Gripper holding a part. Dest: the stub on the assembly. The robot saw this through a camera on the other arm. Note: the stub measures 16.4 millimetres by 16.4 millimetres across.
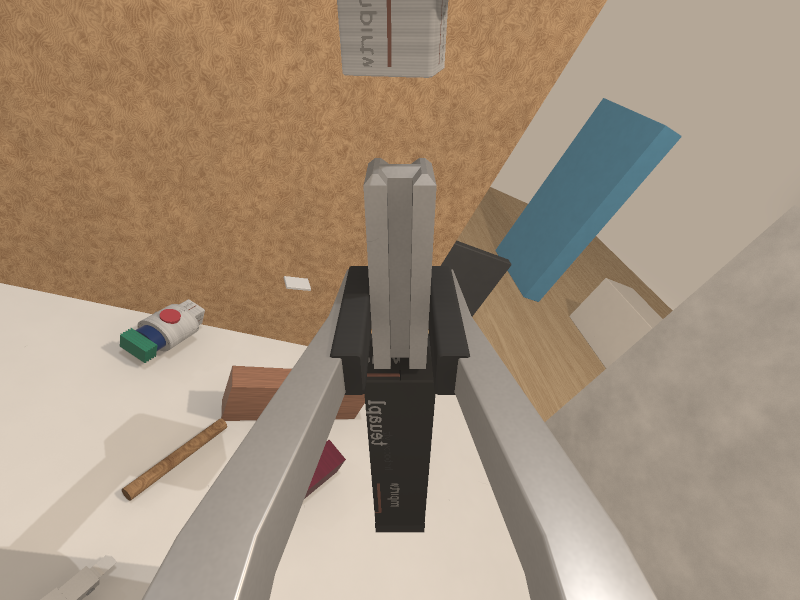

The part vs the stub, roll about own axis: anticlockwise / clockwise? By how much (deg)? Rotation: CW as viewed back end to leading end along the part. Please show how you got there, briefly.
Across its leading end, its midline runs from [355, 70] to [439, 72]
Matched to the stub, that would run from [353, 71] to [439, 71]
So it's rolled about 13° clockwise
=> 13 deg clockwise

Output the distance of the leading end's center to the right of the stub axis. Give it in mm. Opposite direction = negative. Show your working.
Leading end at [396, 71], stub at [399, 165]
Gap along the axis ≈ 17.6 mm
Pushed straight on, it lands at [396, 146]
Its miss has a component of 3.1 px to the left
Scale that way ≈ 3.91 px/mm
Offset = 3.1 / 3.91 = 0.8 mm
=> -0.8

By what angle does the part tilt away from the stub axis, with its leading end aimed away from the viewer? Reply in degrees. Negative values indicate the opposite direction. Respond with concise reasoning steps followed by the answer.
If it were straight, the part would be seen about 85° from end-on
It's seen about 85° from end-on
Its back end leans 85 - 85 = 0°
=> 0

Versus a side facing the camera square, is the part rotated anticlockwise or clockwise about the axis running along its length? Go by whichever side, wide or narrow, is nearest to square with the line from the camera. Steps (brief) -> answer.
Across its leading end, its midline runs from [355, 70] to [439, 72]
Square to the camera, that would run from [353, 71] to [439, 71]
So it's rolled about 14° clockwise
=> clockwise

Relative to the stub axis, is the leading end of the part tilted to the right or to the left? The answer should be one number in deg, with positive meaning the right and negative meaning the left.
0

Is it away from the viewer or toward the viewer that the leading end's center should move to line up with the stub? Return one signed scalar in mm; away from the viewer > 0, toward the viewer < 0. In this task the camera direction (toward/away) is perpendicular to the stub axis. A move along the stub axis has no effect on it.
-16.6
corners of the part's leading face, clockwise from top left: [340, 75], [367, 66], [445, 68], [432, 78]
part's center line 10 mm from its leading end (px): [396, 21]
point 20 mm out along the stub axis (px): [399, 67]
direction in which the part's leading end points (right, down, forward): [0.00, 0.80, 0.59]
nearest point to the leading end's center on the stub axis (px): [399, 80]
